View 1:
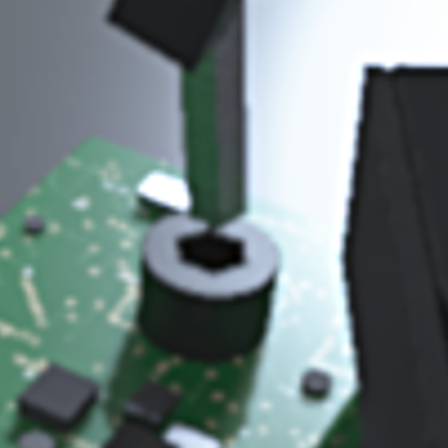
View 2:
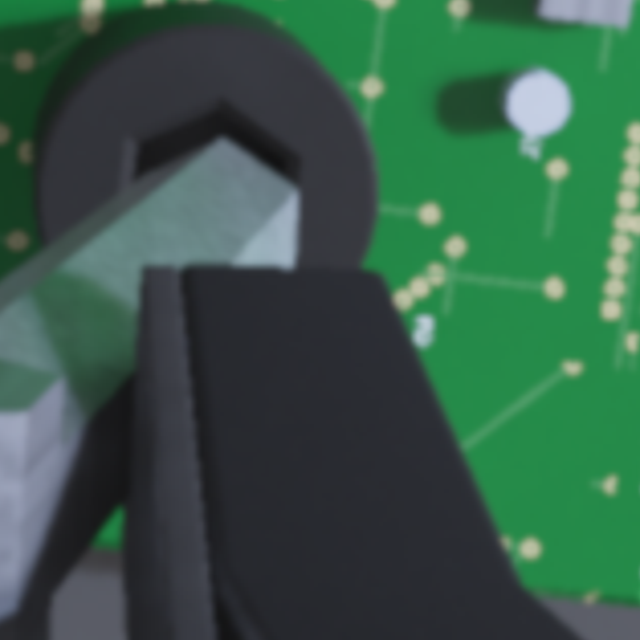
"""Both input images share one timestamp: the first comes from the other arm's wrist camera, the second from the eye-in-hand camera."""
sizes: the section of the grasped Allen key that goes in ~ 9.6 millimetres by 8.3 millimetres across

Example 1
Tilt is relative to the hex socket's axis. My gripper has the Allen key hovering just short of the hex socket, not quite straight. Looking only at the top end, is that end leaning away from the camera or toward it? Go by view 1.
Toward the camera.

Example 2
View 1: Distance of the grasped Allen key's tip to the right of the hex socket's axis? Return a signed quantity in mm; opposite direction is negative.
0

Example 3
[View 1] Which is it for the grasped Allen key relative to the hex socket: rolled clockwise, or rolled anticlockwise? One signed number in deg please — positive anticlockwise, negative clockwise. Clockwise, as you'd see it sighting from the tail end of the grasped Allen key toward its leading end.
4
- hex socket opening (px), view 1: [211, 251]
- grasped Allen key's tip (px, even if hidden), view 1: [216, 205]
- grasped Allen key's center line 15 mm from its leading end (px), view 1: [214, 131]
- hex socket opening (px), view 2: [207, 197]
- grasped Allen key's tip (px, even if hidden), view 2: [219, 225]
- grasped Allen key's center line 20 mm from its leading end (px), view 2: [144, 299]
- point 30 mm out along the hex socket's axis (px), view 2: [262, 329]
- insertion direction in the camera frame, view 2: [-0.02, -0.12, 0.99]
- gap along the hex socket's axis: 8 mm
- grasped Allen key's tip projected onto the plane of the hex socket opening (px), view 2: [207, 196]
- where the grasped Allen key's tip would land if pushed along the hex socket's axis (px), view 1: [211, 251]
